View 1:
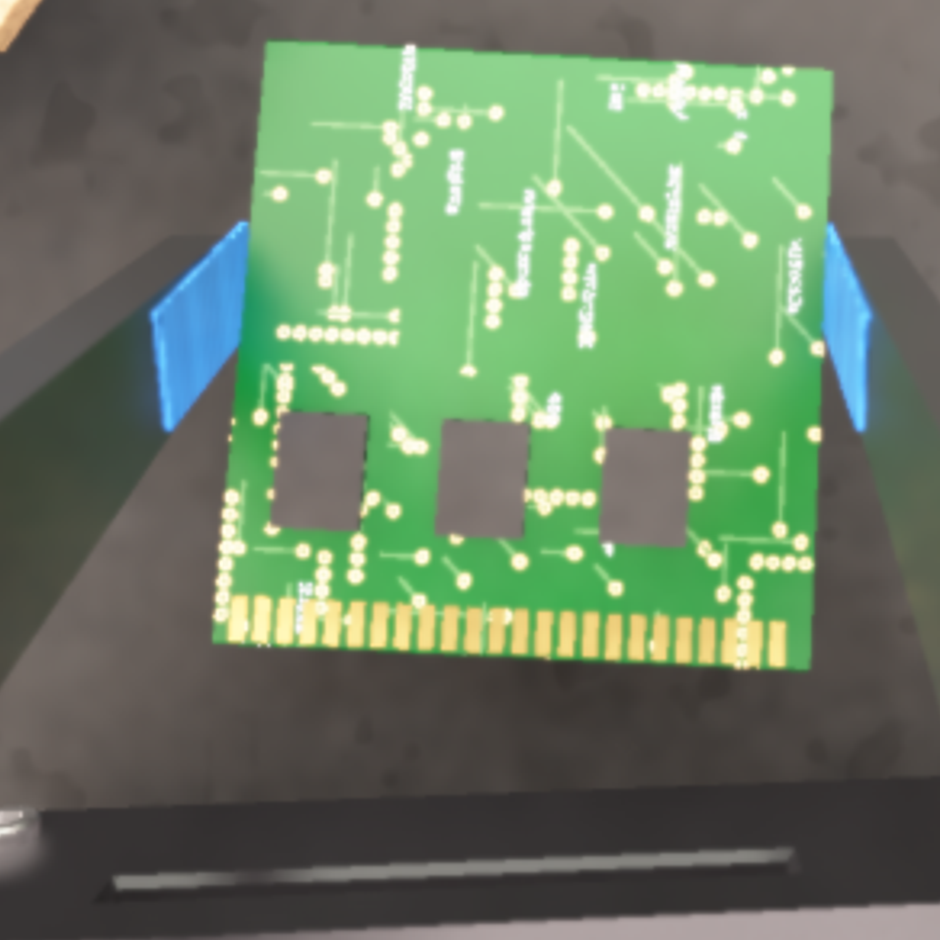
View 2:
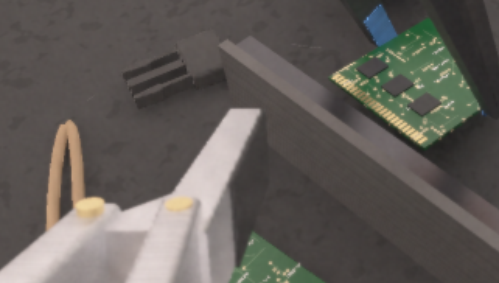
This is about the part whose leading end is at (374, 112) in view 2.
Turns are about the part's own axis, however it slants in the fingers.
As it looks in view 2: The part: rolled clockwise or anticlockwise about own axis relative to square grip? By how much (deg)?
0°
